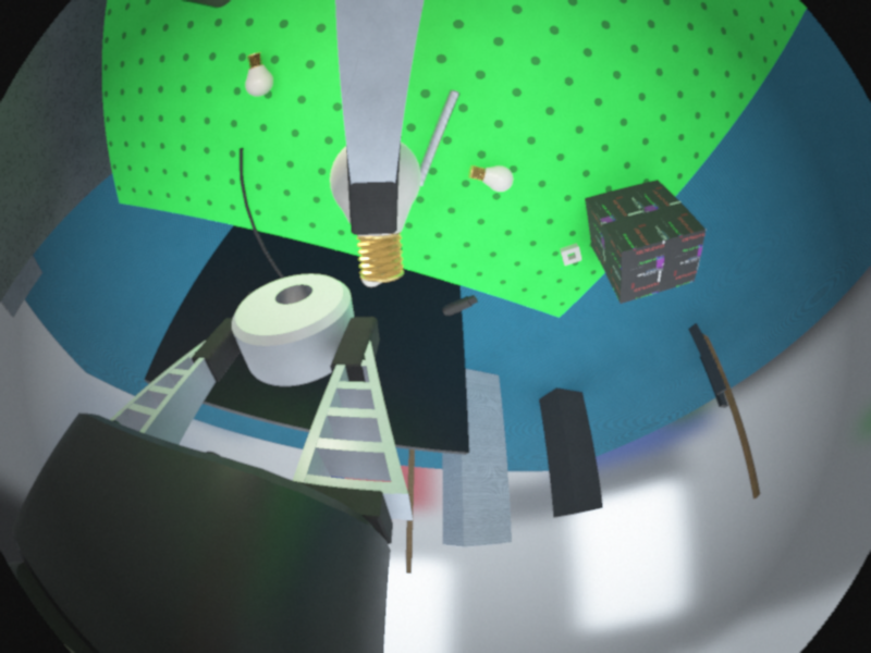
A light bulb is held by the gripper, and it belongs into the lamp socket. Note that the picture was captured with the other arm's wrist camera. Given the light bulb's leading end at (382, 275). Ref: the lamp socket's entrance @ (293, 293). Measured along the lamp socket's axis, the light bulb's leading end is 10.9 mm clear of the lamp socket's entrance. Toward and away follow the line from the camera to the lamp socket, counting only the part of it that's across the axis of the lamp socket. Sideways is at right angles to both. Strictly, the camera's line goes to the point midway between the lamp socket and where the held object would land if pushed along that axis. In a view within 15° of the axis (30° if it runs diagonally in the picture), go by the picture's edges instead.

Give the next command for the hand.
Swing the light bulb's back end 8° nearer to the camera, pivoting on its leading end. Move the light bulb 31.5 mm to the left and 21.5 mm further from the camera. Then guide it straight in.
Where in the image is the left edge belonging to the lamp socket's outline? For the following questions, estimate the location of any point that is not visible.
(274, 298)
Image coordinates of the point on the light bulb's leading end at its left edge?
(361, 278)
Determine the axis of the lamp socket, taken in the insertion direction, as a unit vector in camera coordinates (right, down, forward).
[-0.01, 0.81, 0.58]
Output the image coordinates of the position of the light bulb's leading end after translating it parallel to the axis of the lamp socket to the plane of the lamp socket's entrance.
(384, 305)
